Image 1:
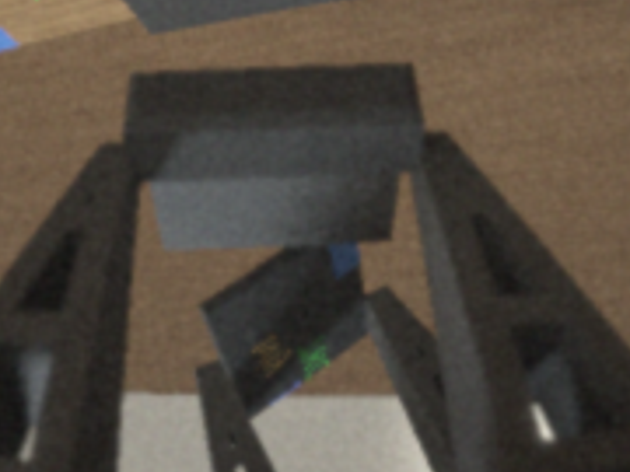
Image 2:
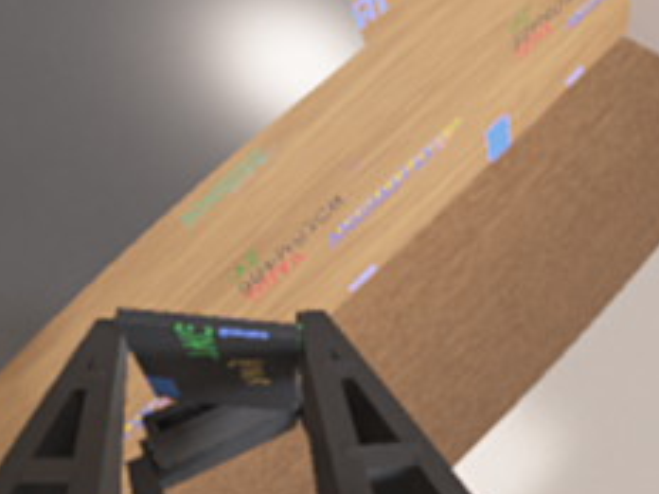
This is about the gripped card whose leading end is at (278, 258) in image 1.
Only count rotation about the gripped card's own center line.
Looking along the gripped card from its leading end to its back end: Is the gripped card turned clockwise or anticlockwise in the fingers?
anticlockwise

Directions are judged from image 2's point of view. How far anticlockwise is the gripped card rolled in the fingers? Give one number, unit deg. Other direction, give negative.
-10

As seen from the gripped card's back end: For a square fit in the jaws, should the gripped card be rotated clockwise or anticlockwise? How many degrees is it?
anticlockwise, 10°

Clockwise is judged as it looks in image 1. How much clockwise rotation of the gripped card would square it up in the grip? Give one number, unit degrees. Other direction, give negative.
10
